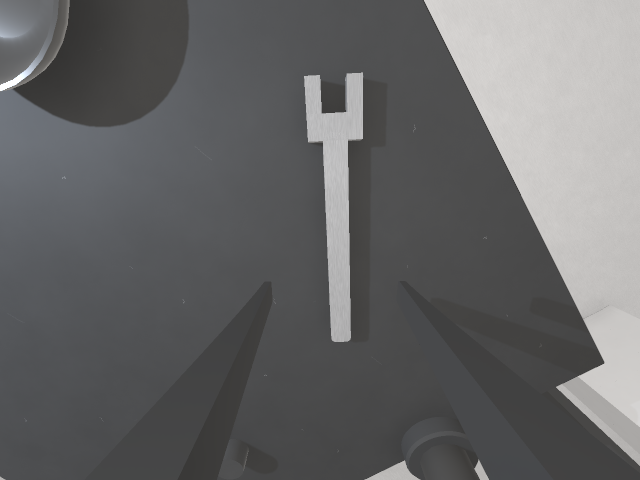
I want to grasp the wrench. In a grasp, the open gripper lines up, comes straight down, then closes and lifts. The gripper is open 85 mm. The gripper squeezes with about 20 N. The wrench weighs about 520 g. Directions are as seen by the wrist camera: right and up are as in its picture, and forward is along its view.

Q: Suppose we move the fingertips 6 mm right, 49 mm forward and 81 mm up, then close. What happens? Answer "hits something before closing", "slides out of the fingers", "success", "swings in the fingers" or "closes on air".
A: success

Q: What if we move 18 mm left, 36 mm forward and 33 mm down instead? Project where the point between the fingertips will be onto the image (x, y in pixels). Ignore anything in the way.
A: (309, 321)

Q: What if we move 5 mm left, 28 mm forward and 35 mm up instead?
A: (325, 238)

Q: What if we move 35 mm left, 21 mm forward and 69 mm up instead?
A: (287, 195)

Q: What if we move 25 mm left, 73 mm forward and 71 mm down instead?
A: (304, 347)

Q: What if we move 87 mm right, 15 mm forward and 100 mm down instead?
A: (451, 421)

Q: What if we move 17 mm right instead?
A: (359, 290)

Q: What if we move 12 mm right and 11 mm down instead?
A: (351, 306)

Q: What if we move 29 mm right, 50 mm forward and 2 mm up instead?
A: (363, 277)
